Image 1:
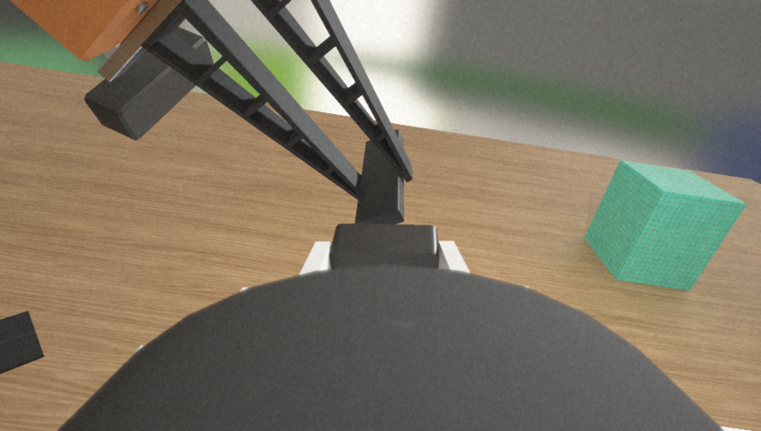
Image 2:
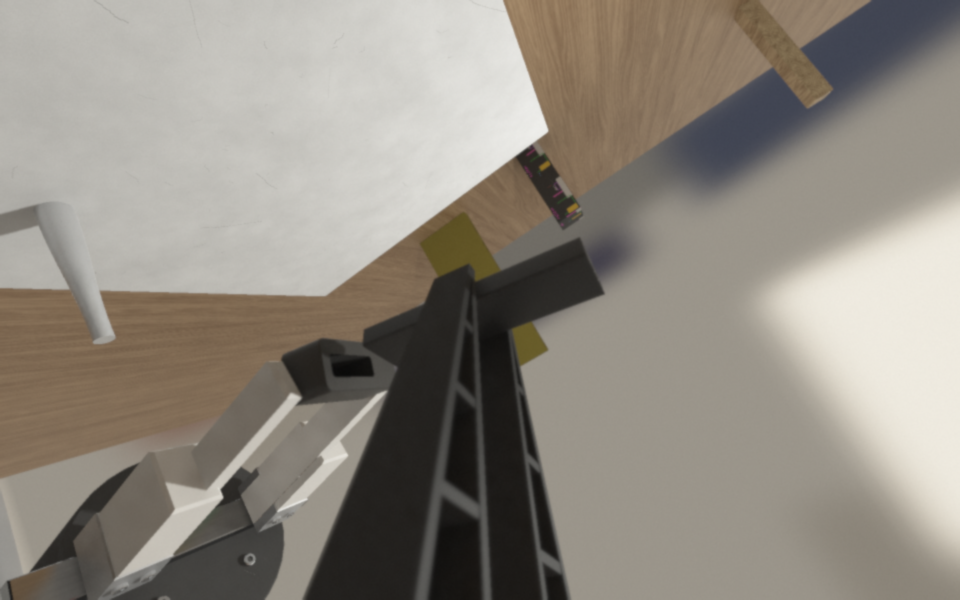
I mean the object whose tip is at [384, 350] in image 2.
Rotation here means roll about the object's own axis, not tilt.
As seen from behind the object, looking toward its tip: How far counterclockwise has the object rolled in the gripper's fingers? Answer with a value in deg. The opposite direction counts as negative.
+12
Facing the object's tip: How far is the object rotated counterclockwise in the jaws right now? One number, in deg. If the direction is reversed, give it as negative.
-12
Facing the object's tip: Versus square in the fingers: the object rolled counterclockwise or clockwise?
Clockwise
